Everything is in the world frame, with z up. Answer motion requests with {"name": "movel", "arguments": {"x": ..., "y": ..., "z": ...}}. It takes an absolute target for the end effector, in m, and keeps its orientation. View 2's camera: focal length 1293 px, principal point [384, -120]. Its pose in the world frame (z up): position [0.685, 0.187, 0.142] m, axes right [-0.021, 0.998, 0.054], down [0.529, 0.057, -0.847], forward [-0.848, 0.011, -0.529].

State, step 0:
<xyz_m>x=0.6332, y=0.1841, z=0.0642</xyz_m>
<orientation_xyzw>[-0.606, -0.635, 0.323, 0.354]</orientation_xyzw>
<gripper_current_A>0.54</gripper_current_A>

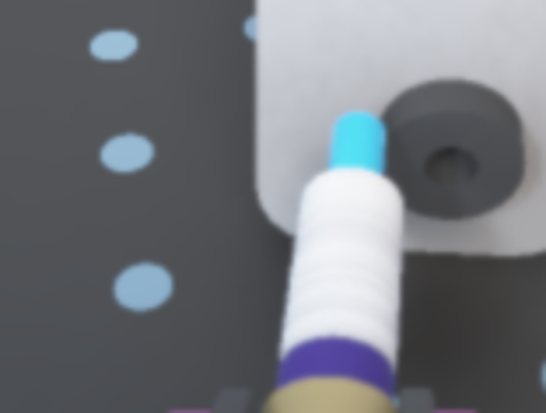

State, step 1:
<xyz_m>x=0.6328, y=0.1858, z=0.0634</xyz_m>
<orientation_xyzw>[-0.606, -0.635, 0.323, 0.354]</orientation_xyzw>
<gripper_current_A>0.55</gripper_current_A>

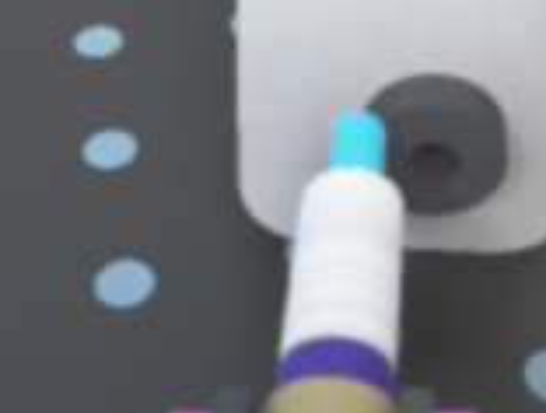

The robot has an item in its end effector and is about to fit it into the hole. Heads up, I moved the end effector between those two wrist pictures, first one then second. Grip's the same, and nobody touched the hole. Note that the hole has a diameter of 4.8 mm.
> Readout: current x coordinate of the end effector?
0.6328
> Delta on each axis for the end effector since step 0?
x=-0.0004, y=0.0017, z=-0.0008
